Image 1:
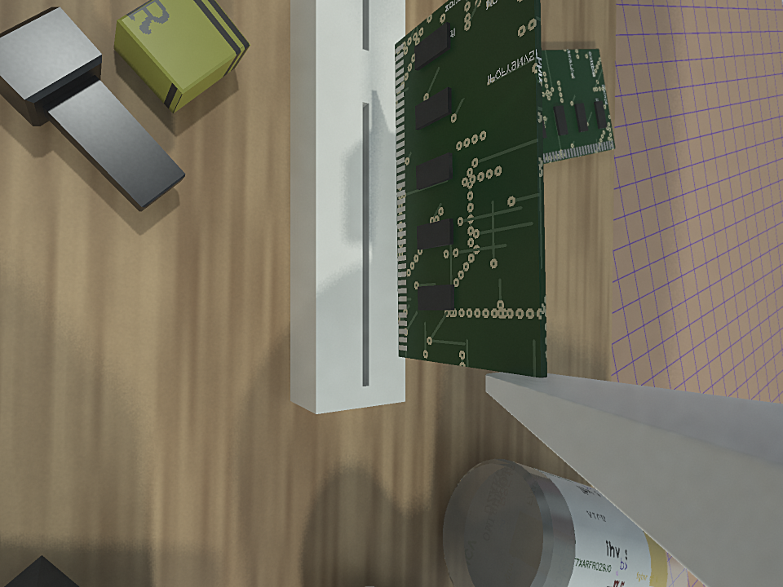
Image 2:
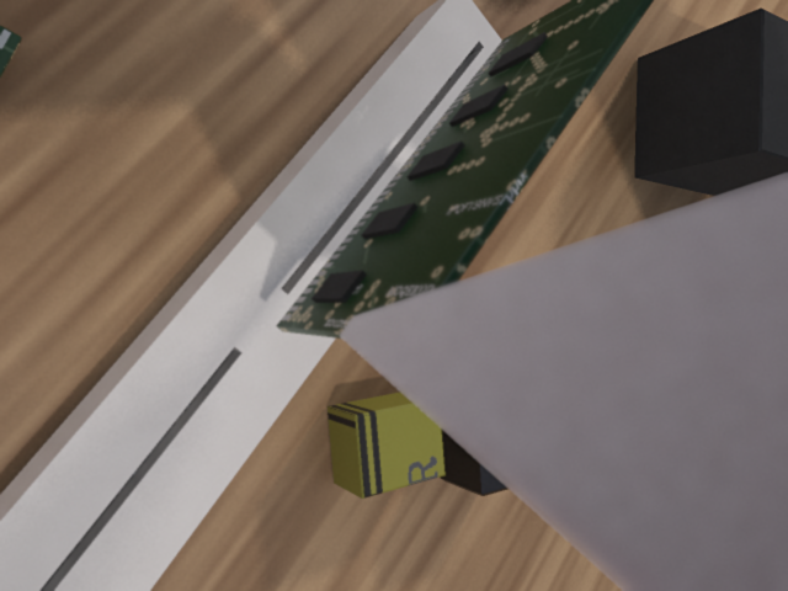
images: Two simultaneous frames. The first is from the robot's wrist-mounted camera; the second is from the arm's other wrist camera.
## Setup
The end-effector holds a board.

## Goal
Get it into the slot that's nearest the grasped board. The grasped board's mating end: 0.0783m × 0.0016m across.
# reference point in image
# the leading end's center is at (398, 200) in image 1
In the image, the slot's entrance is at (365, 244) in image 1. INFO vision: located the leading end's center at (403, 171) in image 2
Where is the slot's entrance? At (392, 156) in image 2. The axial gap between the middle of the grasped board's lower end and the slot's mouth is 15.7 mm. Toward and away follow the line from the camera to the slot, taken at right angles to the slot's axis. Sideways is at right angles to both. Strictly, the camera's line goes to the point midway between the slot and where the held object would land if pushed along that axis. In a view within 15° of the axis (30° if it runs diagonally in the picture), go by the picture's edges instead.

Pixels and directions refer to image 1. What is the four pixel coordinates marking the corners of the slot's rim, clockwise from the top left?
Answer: (362, 107), (368, 108), (368, 380), (362, 381)
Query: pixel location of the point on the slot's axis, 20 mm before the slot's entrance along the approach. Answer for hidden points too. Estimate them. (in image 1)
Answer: (405, 237)
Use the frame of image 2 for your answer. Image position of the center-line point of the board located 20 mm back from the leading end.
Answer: (463, 149)
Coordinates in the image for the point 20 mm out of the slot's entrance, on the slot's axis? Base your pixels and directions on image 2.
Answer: (444, 134)
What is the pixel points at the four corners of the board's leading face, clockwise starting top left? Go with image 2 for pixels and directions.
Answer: (498, 44), (503, 50), (288, 324), (281, 318)
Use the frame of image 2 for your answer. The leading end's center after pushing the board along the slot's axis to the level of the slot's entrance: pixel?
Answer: (364, 185)
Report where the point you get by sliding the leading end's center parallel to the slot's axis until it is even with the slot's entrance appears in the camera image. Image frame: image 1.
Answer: (368, 209)
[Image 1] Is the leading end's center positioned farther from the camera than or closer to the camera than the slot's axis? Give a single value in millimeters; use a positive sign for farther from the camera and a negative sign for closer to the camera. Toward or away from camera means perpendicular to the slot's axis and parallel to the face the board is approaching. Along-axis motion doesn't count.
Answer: 3
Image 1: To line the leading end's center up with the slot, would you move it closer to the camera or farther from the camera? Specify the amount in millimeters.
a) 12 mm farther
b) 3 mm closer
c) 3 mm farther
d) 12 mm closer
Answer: b
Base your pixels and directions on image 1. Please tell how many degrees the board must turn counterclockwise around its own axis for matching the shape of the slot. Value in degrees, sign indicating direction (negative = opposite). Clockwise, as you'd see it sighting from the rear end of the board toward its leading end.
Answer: 0
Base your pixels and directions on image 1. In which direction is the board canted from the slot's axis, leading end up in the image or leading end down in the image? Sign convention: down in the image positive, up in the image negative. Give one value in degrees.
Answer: 1
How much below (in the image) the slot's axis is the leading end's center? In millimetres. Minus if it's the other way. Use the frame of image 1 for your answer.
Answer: -9
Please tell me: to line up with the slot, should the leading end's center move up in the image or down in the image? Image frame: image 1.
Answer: Down
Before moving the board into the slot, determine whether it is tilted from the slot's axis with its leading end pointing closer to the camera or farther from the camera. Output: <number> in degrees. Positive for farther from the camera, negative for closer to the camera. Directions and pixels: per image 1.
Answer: -1
